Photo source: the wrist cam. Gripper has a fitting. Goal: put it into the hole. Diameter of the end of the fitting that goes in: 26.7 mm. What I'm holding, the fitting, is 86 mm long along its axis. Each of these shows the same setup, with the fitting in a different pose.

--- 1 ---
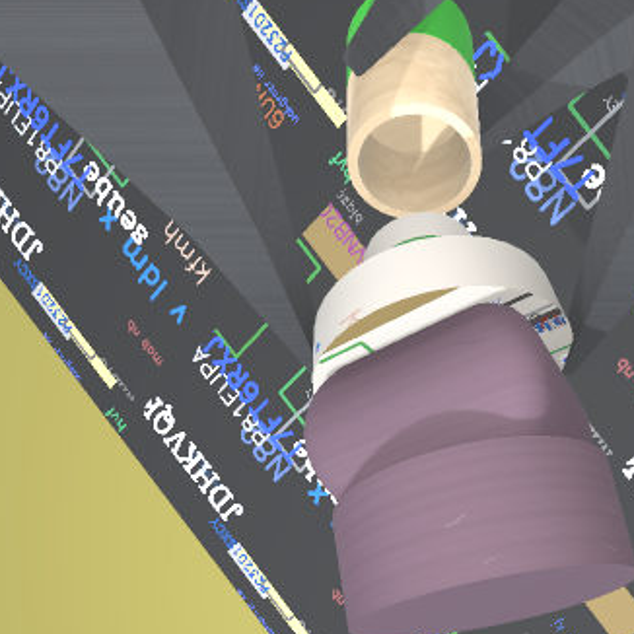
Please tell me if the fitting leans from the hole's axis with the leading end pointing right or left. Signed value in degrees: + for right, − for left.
-8.0

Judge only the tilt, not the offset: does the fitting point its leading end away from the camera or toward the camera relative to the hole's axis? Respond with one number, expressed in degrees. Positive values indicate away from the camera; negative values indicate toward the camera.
0.0

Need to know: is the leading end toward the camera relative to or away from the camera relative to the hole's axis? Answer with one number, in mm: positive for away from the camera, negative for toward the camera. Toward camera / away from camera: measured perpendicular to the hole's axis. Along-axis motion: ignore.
3.2

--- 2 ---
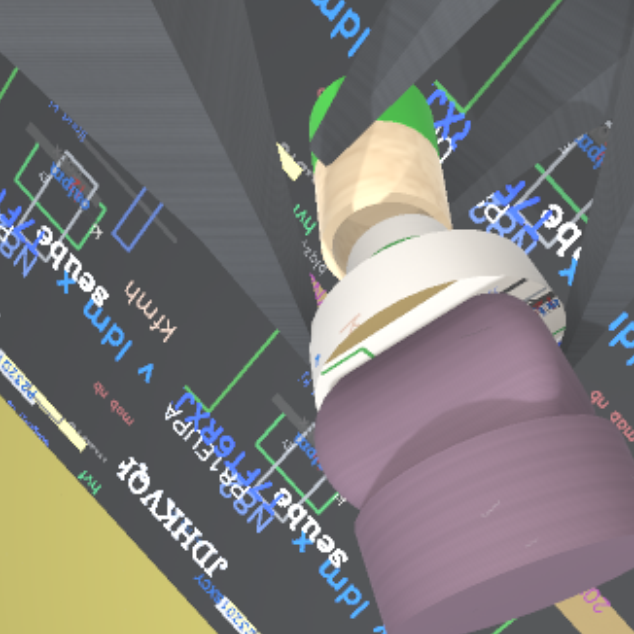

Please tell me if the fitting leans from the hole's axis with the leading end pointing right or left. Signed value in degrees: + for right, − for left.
-10.5

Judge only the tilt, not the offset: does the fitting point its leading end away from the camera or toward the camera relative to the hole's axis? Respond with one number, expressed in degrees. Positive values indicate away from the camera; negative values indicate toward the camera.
0.3

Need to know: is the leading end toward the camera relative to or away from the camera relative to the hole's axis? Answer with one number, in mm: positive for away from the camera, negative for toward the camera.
-2.8

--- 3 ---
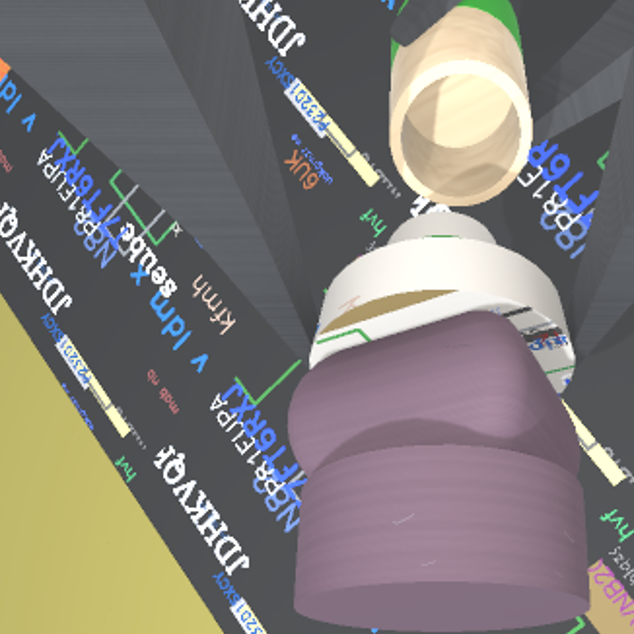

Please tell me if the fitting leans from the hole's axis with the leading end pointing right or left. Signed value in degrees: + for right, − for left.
1.9

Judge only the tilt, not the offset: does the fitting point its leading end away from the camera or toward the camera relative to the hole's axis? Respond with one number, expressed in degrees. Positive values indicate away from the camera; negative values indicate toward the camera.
-9.8

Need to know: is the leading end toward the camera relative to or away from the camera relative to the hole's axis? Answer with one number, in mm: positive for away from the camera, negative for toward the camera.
14.8

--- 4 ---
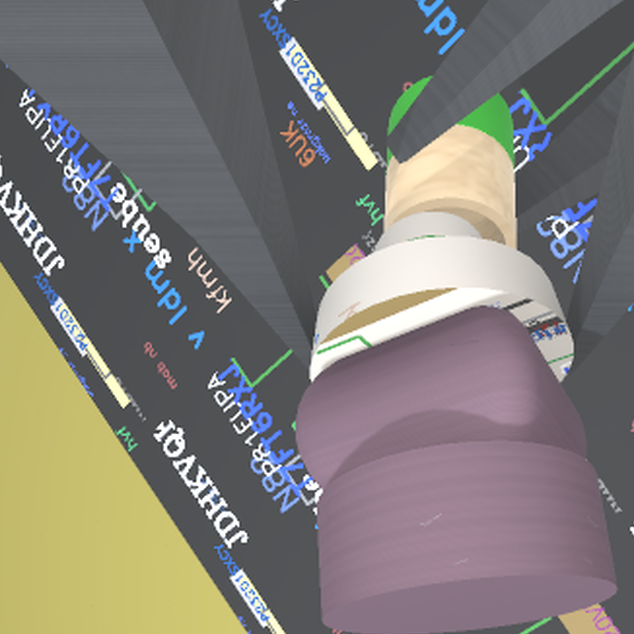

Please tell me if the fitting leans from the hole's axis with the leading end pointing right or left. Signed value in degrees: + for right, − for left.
-6.3

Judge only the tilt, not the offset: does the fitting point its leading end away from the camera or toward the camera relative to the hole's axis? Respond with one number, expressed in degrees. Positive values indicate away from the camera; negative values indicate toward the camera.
-0.1

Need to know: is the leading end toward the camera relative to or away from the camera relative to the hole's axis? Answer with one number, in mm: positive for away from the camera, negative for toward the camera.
-3.0

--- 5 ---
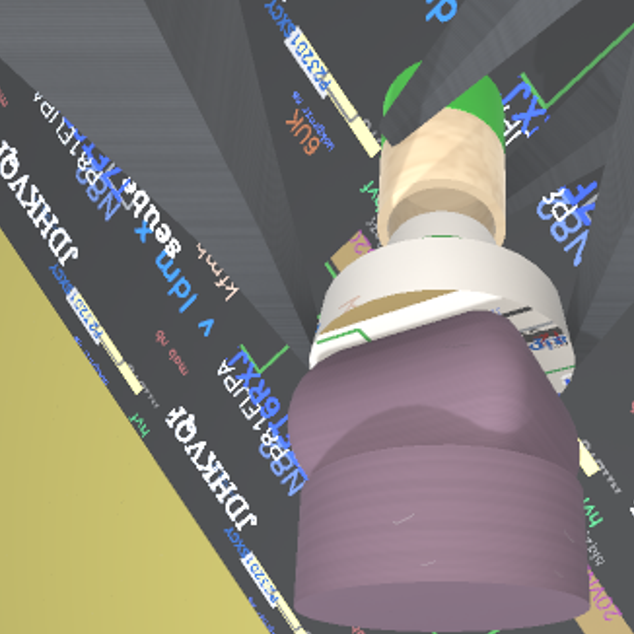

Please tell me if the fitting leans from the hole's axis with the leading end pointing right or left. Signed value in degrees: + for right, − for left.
-0.9

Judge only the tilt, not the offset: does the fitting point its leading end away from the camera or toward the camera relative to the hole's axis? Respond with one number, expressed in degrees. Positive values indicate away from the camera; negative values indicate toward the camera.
0.3

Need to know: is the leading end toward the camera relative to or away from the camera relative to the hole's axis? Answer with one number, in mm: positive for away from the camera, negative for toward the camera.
-6.3

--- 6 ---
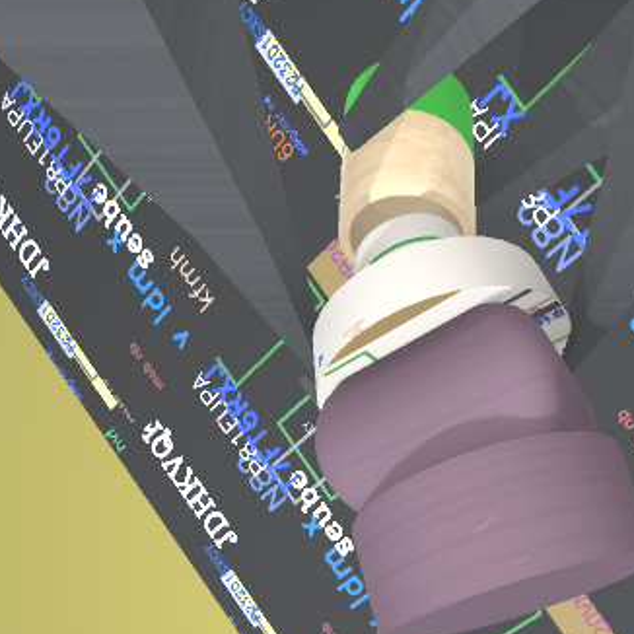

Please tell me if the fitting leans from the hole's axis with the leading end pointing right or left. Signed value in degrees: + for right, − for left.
-16.3

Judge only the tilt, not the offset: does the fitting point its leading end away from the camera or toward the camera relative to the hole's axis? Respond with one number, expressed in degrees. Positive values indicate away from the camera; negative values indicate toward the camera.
-0.3

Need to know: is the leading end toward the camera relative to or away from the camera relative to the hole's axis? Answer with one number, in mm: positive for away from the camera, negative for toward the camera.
0.3

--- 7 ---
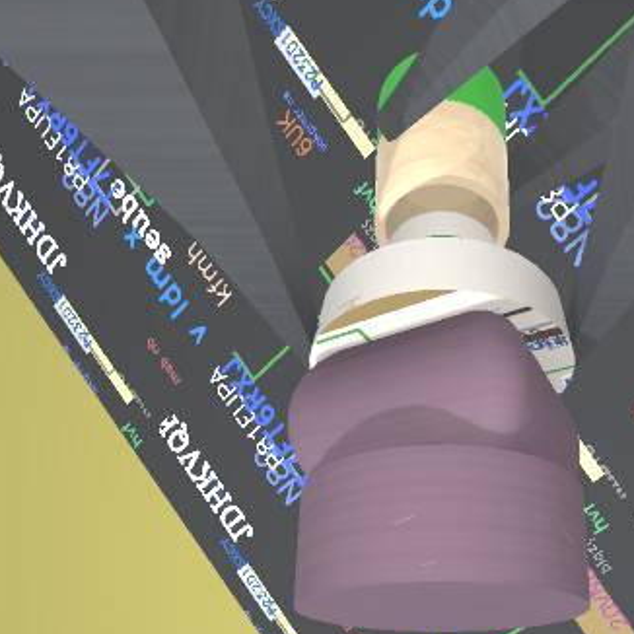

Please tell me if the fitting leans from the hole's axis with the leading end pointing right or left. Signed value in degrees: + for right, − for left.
0.0

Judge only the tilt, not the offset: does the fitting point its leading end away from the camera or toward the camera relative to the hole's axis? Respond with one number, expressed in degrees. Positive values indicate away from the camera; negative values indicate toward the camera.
0.0

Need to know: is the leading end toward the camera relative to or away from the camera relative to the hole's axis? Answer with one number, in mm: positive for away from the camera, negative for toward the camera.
0.0

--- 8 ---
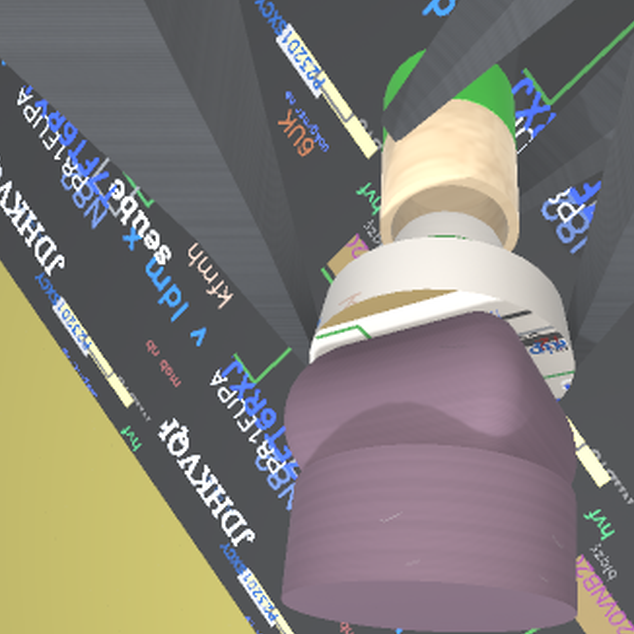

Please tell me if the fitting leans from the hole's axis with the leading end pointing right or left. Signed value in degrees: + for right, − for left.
2.7

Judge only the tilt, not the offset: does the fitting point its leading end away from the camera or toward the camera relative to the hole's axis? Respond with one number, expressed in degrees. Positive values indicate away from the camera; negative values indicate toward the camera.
0.0

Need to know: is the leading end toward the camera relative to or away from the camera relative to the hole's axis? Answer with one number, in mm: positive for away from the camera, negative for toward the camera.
3.3
